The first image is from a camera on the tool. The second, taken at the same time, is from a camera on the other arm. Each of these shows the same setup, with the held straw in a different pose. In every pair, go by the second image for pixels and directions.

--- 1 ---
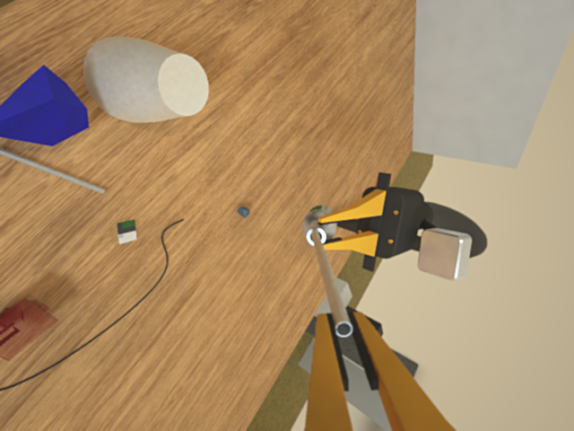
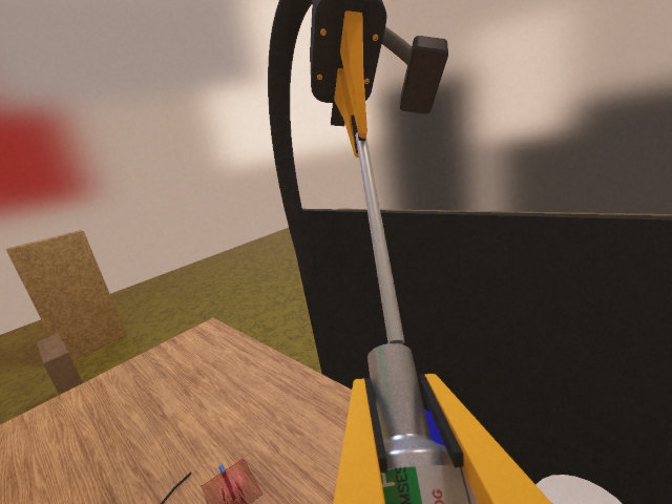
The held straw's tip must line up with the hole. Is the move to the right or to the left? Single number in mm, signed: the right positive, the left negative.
-3.6
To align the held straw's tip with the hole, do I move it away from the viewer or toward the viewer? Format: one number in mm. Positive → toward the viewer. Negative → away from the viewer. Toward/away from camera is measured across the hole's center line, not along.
1.5
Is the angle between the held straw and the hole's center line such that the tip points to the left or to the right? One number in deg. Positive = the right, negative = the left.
-1

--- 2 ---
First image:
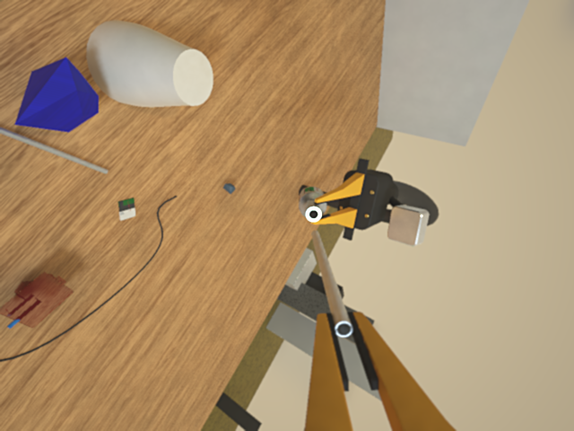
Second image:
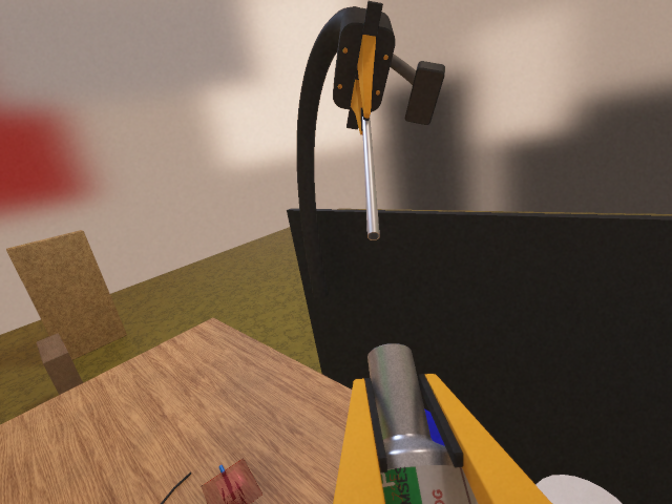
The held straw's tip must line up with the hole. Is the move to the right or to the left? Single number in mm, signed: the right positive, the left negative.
-2.5
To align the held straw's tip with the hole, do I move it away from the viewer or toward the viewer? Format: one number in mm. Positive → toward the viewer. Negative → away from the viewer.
1.9
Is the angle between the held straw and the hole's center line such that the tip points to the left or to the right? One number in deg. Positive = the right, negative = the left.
-5

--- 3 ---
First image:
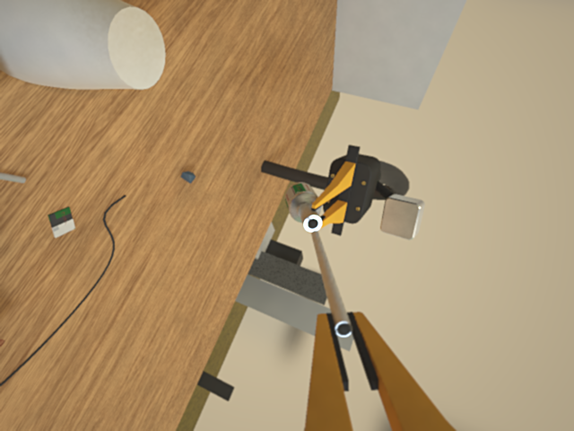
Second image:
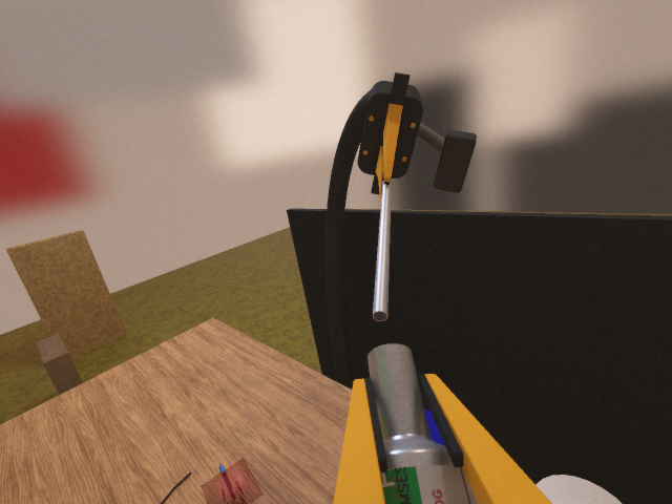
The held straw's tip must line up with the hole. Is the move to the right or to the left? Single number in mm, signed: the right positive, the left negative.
1.1
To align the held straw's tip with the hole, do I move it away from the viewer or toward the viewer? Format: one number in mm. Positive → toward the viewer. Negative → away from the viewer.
1.9
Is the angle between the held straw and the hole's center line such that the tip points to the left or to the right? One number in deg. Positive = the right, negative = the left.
-9

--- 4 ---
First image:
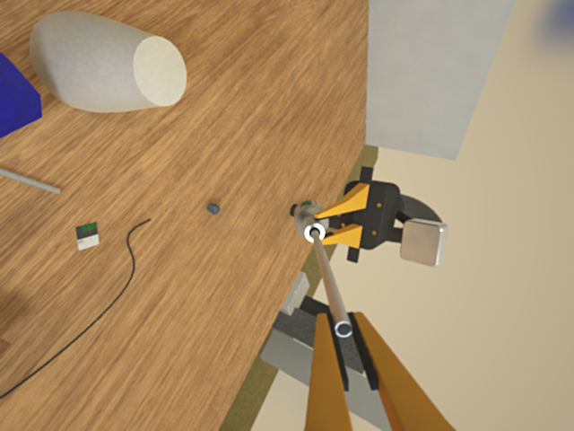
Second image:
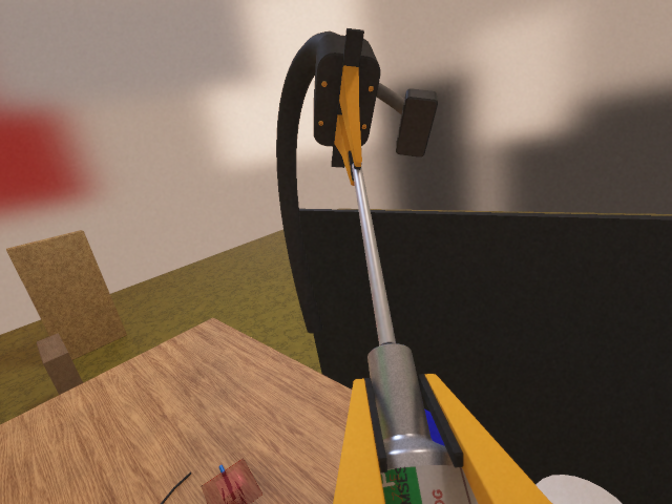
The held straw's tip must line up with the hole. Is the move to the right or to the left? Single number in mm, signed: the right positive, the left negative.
0.0
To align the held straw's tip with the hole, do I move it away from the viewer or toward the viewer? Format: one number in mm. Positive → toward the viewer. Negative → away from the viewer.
0.0
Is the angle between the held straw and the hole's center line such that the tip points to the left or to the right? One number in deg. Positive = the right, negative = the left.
0
